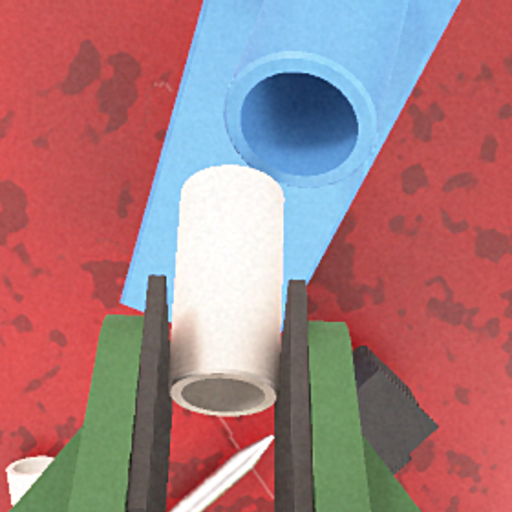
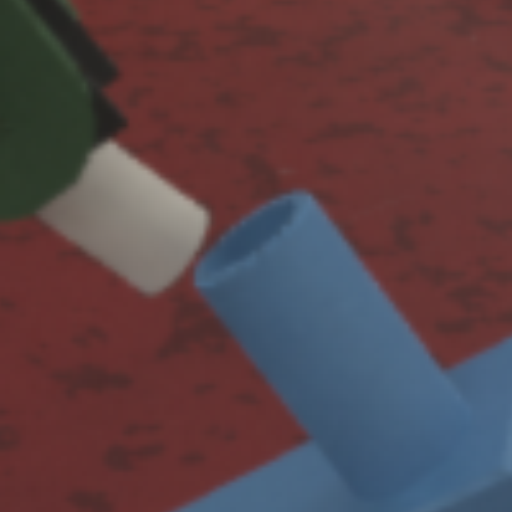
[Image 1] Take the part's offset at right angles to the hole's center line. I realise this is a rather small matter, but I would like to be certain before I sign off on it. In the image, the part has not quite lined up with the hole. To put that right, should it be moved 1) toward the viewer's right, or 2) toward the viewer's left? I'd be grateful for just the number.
1
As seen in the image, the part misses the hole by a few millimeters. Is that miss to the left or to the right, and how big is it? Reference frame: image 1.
To the left, 4 mm
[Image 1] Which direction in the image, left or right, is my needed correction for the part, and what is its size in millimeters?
Right, 4 mm
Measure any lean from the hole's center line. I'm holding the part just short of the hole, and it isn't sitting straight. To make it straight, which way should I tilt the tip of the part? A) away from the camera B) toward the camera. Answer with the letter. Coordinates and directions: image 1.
A
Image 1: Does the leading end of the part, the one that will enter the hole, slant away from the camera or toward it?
toward
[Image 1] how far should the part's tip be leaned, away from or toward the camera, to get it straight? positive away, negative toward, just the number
+11°
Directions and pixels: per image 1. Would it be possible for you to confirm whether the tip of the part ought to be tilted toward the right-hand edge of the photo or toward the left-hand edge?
It ought to be tilted toward the right-hand edge.
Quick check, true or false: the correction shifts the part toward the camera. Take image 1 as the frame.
True
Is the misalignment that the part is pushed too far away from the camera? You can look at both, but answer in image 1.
Yes
